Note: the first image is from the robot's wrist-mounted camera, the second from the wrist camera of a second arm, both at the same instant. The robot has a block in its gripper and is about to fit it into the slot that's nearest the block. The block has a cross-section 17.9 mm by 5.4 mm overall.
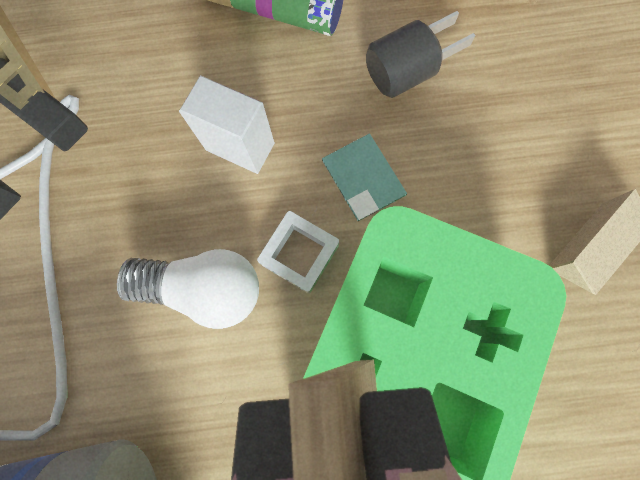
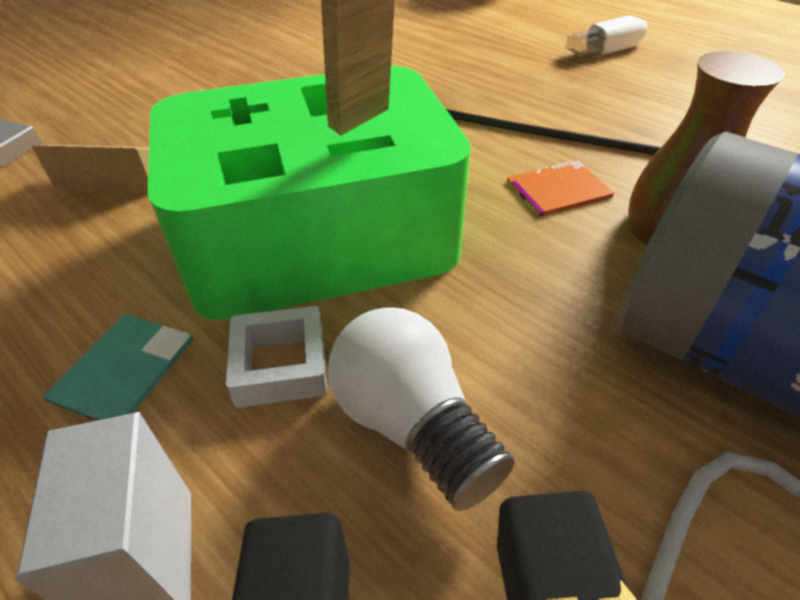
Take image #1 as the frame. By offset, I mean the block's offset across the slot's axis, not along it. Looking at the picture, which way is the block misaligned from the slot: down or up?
Down

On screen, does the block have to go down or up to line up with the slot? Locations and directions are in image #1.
Up

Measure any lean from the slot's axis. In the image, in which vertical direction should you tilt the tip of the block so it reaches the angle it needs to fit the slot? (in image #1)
Up

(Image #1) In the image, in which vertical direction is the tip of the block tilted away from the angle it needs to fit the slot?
Down

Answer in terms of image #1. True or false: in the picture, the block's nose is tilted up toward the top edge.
False

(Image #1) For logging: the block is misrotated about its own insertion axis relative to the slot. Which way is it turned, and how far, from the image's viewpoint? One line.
counterclockwise 28 degrees

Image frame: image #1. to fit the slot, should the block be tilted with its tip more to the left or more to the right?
left

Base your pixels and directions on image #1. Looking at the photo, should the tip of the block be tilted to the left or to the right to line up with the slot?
To the left.

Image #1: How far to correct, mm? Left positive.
1 mm
